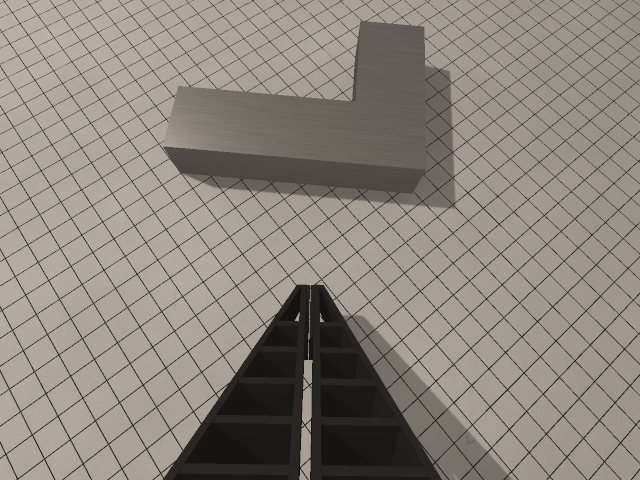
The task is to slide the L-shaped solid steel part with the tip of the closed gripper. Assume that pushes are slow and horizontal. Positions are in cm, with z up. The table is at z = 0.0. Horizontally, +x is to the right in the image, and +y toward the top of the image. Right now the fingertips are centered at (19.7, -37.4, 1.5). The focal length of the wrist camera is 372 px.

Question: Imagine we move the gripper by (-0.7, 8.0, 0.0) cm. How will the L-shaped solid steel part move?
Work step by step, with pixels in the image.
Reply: The push goes from (310, 295) to (293, 93).
In the image, it goes mostly up.
The center of mass is at (326, 121). Projected to the push's height, it's at (327, 113).
The push's line passes left of the center of mass.
Pushing up, left of the center of mass, turns it clockwise.
Answer: It slides, and turns clockwise by about 25° (seen from above).
